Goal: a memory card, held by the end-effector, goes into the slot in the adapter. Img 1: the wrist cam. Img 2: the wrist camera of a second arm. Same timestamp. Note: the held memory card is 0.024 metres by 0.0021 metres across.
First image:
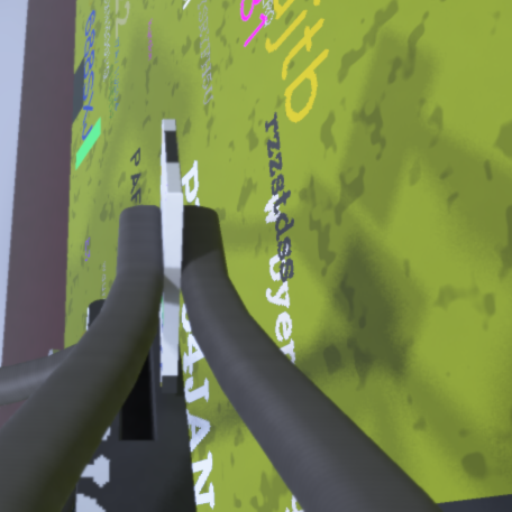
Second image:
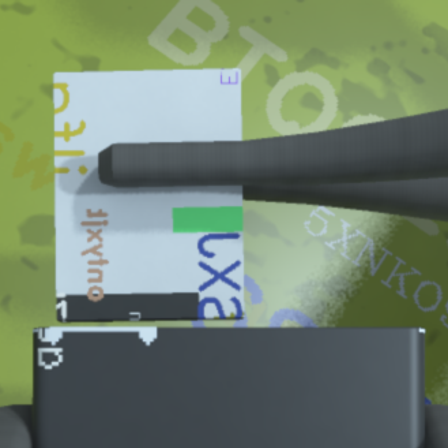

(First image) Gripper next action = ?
Shift the memory card 4.6 mm left and 5.3 mm towards the camera. Then slide it straight in.
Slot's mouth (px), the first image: [136, 371]
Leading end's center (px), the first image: [166, 340]
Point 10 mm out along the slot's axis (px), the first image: [136, 318]
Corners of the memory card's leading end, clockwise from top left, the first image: [158, 294], [171, 295], [176, 394], [161, 394]
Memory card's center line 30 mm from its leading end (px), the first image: [171, 165]
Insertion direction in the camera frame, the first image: [0.02, 0.88, 0.47]
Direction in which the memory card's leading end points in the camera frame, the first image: [0.02, 0.89, 0.46]
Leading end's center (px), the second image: [150, 320]
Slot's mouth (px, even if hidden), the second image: [190, 332]
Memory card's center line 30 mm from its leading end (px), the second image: [147, 88]
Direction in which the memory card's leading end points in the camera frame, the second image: [0.01, 1.00, -0.02]
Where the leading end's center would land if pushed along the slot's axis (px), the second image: [150, 335]
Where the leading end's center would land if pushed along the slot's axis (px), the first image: [166, 349]
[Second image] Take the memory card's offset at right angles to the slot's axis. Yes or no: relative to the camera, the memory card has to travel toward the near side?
Yes
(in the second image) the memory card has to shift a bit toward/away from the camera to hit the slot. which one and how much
toward, 4.9 mm
